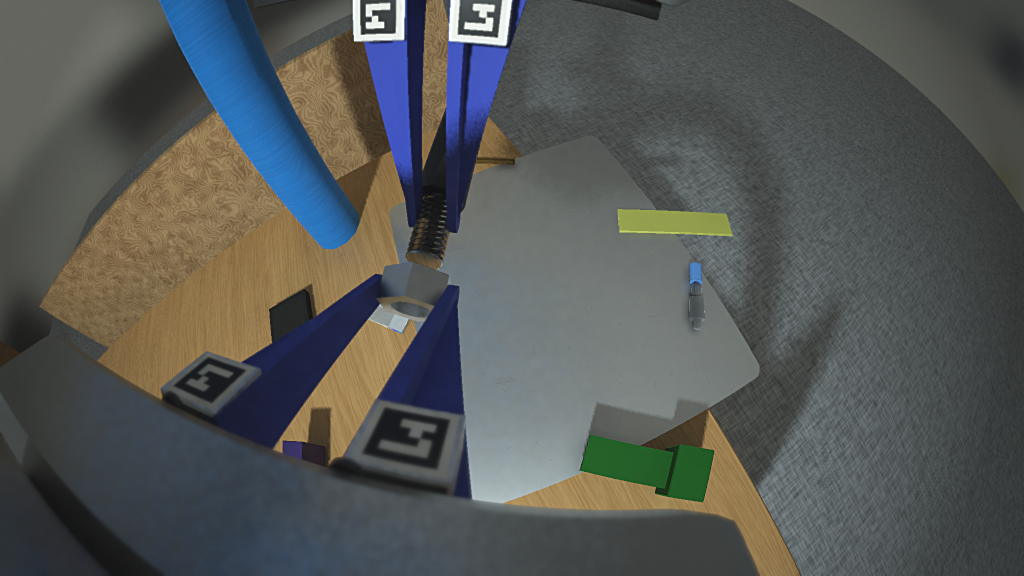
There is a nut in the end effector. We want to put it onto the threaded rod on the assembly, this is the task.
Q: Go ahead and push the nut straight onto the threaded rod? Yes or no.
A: Yes. It's lined up and straight, so slide it straight on.
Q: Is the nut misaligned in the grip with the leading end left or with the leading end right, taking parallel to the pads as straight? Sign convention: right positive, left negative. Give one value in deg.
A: 0
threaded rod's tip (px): [423, 261]
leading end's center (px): [419, 277]
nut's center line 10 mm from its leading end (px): [413, 301]
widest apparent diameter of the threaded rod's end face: 35 px
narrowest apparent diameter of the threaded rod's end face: 15 px
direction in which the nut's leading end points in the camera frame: [0.12, -0.91, 0.39]
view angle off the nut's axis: 68 degrees
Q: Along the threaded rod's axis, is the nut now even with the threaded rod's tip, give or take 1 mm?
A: no
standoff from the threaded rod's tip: 0.0073 m
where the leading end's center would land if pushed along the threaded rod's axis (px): [423, 261]
